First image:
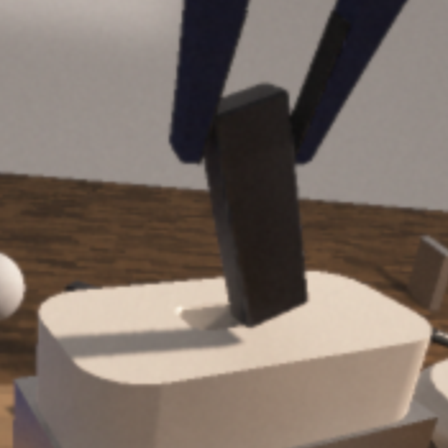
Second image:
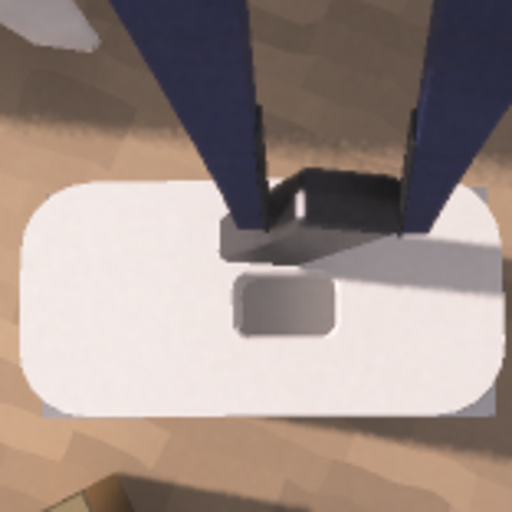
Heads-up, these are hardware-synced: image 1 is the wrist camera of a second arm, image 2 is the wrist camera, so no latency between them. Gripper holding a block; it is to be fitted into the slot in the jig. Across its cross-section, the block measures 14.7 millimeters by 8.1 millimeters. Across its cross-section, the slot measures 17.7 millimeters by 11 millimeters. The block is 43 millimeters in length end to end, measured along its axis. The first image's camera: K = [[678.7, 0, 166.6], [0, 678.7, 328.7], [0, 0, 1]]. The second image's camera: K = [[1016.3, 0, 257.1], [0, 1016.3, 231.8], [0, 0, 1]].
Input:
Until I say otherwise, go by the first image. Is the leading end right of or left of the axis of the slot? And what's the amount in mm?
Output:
Right, 10 mm

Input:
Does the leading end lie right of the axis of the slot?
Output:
Yes

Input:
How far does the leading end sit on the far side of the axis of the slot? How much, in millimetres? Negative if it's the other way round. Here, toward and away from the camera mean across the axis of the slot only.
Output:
-6

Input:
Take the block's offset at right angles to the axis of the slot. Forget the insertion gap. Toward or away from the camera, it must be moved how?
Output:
Away from the camera

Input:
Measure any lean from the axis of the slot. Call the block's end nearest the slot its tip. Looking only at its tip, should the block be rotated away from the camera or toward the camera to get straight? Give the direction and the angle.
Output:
Toward the camera, 13°

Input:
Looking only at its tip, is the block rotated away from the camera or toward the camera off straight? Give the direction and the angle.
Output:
Away from the camera, 13°
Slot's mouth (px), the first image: (221, 314)
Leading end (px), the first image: (269, 308)
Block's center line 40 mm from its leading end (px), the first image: (242, 113)
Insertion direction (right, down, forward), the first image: [-0.11, 0.90, 0.43]
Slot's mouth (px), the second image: (286, 304)
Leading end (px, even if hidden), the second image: (260, 241)
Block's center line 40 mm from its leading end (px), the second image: (345, 203)
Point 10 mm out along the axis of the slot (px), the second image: (283, 301)
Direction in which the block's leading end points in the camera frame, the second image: [-0.28, 0.13, 0.95]
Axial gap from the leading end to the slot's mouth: 6 mm
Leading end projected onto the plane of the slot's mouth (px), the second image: (262, 244)
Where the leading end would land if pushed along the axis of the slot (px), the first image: (264, 334)
